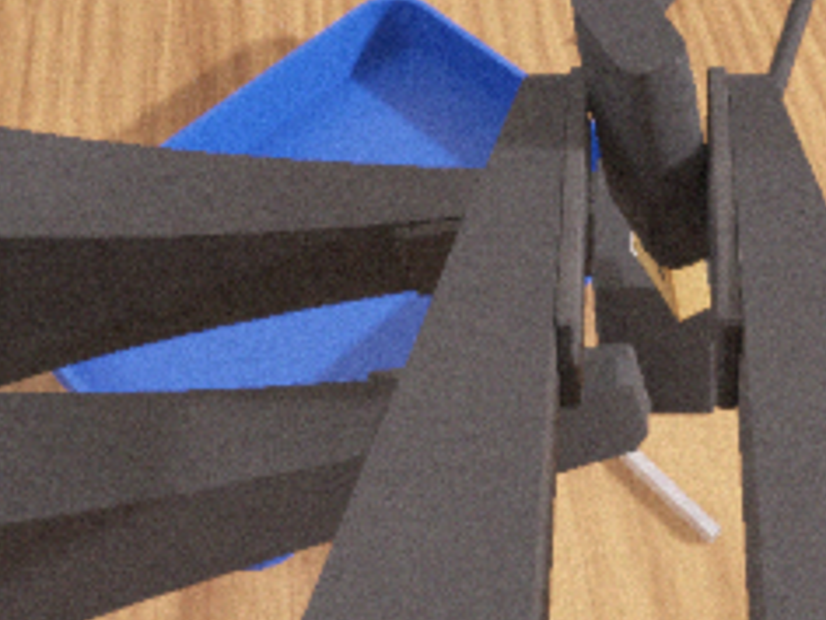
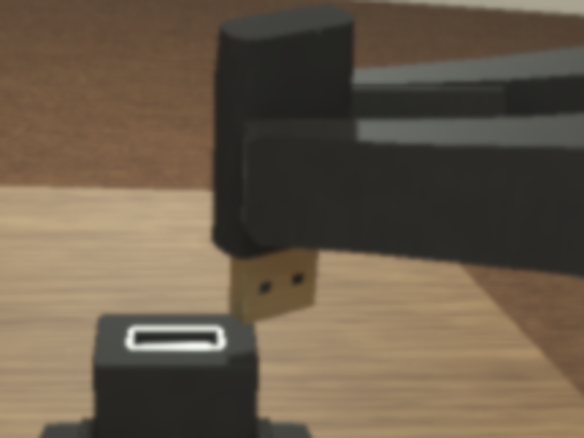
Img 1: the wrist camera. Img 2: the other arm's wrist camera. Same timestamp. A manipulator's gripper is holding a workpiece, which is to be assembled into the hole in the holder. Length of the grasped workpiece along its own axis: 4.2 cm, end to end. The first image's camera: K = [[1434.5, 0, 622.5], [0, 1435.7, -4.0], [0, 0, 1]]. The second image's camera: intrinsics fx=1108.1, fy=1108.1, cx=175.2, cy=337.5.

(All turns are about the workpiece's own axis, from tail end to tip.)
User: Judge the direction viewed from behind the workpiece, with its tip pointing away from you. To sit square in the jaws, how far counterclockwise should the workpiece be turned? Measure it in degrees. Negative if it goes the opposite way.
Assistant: -26

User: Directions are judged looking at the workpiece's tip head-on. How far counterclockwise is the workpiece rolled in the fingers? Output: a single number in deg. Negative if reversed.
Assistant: -26

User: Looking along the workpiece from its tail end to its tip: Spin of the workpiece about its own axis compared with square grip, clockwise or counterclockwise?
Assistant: counterclockwise

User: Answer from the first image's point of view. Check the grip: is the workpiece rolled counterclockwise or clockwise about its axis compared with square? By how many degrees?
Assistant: counterclockwise, 26°
